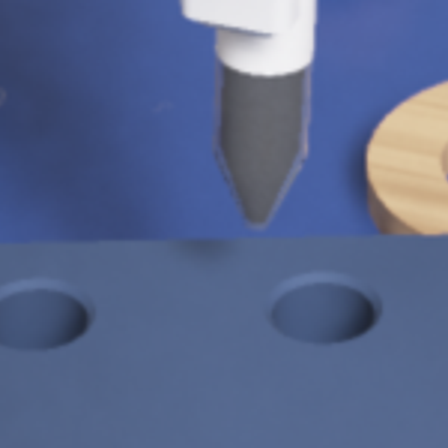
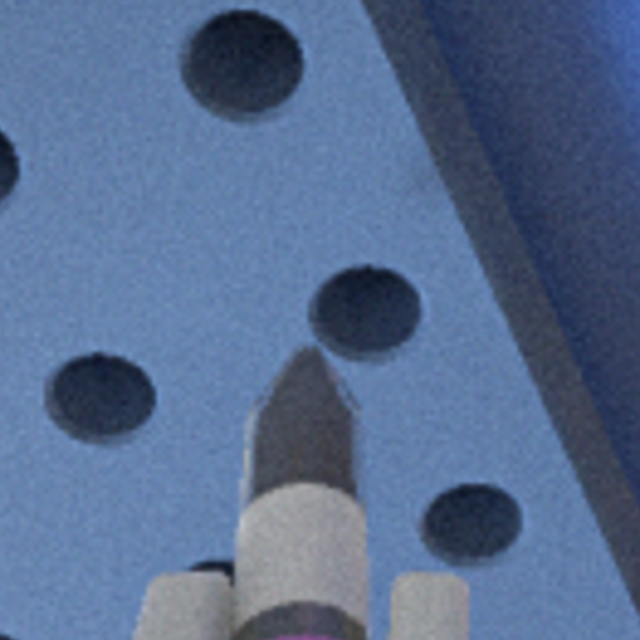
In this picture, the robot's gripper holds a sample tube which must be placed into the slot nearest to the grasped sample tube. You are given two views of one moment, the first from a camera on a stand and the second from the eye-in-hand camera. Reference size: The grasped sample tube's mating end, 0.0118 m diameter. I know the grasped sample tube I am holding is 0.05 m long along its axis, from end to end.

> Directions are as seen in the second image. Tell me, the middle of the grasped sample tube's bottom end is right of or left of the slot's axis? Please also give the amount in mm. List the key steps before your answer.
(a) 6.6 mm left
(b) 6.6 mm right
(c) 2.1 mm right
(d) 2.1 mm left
Tip at (307, 351), slot at (369, 314)
Gap along the axis ≈ 15.4 mm
Pushed straight in, it lands at (321, 268)
Its miss has a component of 53.3 px left
Scale that way ≈ 8.11 px/mm
Offset = 53.3 / 8.11 = 6.6 mm
So: a
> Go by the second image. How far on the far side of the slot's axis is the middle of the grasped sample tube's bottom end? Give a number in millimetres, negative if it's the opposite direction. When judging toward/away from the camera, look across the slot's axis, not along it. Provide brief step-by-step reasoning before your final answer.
The second image: tip at (307, 351), slot at (369, 314)
The first image: tip at (256, 224), slot at (323, 307)
Let g be the gap along the axis, d the offset away from the second image's camera, and s the offset to the right in the second image
s ≈ -6.6 mm
In the second image it looks 4.6 mm out along the axis: 0.61 g + 0.79 d + 0.03 s = 4.6
In the first image it looks 10.4 mm out along the axis: 0.8 g - 0.28 d + 0.53 s = 10.4
Solving: g = 15.3 mm, d = -5.8 mm
So: -5.8
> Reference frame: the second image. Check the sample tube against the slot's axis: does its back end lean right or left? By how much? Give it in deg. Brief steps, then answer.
Tip at (307, 351)
30 mm back along its center line: (301, 583)
If it were straight, that would be at (267, 578)
The difference has a component of 33.9 px right
At about 11.31 px/mm, that's 33.9 / 11.31 = 3.0 mm
Its back end leans asin(3.0 / 30) = 6° that way, so its tip points left
So: 6 degrees right
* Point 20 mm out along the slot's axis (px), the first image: (322, 179)
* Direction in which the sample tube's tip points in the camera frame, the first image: [-0.06, 0.84, 0.54]
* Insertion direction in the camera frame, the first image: [-0.01, 0.79, 0.61]
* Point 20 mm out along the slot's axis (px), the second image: (356, 431)
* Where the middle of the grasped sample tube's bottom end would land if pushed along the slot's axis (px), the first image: (258, 322)
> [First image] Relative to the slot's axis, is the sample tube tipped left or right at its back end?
Right
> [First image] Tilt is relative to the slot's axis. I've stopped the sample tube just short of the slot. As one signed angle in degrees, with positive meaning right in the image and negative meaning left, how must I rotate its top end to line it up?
-3°
